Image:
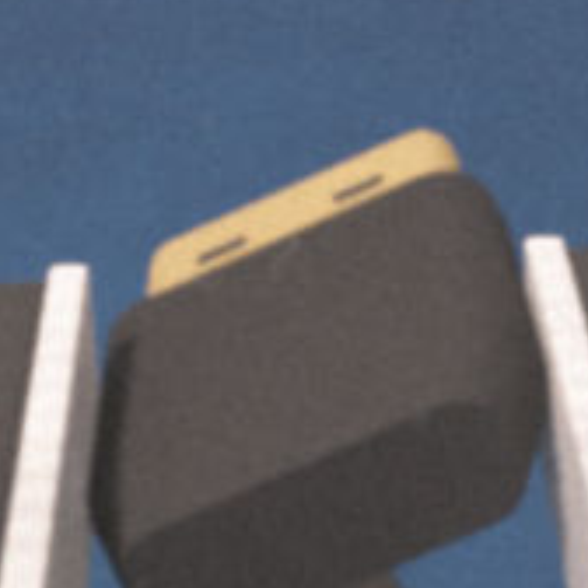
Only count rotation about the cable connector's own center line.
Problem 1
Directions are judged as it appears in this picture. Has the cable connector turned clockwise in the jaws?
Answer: No
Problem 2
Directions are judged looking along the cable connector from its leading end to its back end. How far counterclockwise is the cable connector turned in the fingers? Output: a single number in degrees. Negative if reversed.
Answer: -22
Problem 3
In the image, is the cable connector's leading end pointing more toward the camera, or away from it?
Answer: Away
